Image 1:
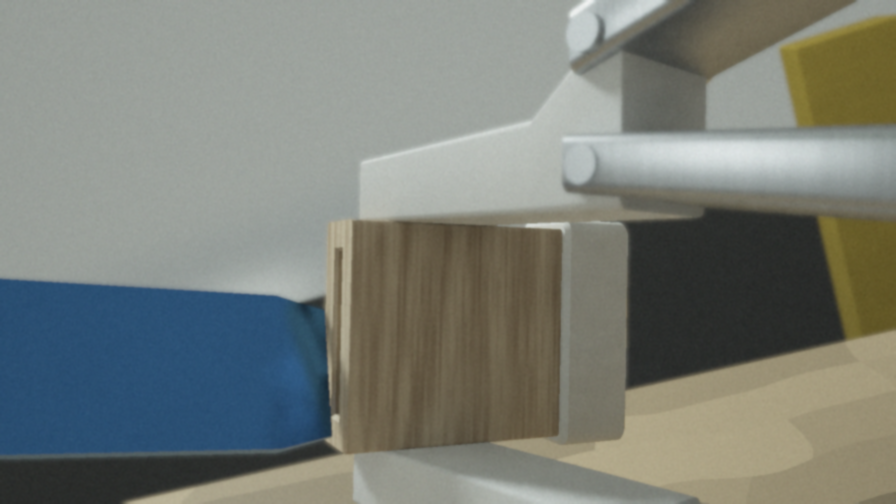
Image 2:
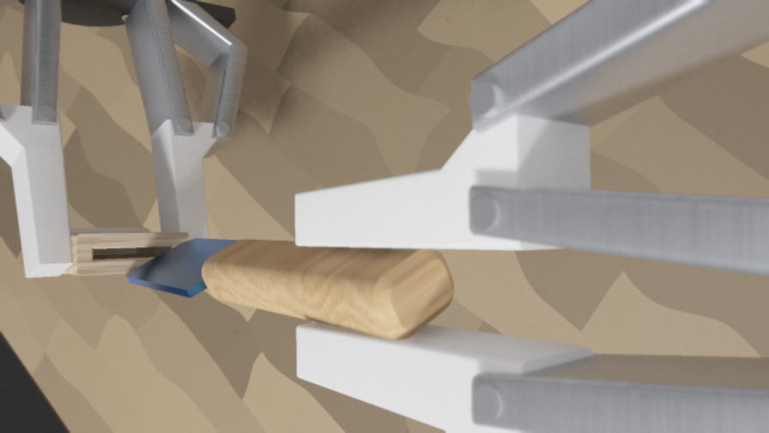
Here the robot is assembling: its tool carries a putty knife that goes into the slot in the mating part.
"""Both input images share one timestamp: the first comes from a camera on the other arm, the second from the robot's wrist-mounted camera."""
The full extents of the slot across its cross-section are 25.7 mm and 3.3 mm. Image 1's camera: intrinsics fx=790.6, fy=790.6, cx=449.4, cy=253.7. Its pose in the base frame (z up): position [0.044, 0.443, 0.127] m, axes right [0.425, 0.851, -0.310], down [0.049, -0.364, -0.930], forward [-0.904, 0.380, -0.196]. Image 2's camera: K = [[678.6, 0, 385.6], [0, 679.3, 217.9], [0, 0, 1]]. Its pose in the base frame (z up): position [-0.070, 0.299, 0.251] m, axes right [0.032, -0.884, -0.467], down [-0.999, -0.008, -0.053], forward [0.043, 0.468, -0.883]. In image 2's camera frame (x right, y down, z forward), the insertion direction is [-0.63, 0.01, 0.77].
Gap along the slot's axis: 0.7 mm
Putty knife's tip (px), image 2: (156, 258)
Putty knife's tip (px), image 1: (327, 372)
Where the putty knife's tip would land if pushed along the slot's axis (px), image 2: (155, 258)

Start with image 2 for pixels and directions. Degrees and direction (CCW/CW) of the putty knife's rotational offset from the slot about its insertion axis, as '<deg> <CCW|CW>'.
27.2 CCW

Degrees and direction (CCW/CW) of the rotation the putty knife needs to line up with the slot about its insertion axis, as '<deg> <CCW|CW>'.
27.2 CW
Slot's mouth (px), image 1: (336, 333)
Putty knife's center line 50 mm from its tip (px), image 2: (215, 266)
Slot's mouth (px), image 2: (135, 252)

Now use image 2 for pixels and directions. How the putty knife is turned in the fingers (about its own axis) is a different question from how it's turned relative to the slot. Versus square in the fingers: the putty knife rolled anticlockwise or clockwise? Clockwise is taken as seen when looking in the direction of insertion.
Anticlockwise

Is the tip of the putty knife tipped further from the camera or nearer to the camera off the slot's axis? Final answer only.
Further

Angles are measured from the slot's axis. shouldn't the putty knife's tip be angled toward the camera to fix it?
yes
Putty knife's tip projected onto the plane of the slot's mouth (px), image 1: (331, 371)
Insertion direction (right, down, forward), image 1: [0.90, 0.02, 0.43]

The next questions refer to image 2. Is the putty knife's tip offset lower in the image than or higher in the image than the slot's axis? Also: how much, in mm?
Lower, 1.3 mm

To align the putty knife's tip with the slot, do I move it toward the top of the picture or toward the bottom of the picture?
Up

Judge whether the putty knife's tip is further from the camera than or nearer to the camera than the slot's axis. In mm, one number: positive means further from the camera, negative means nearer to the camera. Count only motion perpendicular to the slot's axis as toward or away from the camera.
6.4
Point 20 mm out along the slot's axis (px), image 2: (159, 254)

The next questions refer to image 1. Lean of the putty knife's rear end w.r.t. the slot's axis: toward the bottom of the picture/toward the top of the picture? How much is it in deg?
Up, 3.3 degrees

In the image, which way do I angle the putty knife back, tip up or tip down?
Tip up

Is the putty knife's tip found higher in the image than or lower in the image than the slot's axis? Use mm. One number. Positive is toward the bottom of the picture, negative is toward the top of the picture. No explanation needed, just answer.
5.9

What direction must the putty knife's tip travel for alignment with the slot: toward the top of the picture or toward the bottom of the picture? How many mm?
Up, 5.9 mm
